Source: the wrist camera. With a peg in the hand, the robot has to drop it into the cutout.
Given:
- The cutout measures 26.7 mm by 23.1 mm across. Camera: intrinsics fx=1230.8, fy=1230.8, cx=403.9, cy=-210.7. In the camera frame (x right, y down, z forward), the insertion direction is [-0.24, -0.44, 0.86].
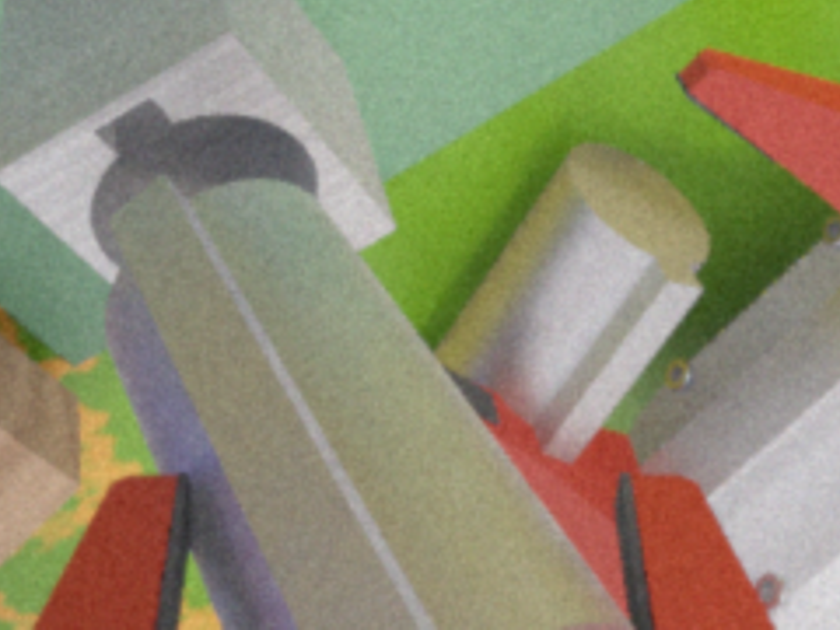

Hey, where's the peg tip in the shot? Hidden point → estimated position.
(226, 289)
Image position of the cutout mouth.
(207, 203)
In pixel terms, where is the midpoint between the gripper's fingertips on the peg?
(404, 488)
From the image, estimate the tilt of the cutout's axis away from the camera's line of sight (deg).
45°
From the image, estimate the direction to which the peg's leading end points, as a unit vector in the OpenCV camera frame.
[-0.47, -0.28, 0.84]
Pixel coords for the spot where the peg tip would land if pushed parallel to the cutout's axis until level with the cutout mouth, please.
(210, 180)
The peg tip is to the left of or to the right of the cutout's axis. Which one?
Right
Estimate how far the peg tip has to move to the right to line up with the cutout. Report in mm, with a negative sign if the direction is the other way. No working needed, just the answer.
-0.7
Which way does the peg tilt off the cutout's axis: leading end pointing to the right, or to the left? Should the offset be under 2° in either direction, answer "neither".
Left
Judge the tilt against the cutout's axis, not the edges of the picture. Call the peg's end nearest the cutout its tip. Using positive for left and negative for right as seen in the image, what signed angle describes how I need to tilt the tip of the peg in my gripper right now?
-14°
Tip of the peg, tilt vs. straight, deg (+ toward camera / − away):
-7°
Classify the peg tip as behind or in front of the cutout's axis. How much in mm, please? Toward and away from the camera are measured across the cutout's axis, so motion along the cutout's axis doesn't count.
In front, 2.9 mm
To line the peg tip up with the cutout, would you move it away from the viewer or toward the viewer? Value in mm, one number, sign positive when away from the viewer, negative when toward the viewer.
2.9
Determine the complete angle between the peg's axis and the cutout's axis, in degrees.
16°
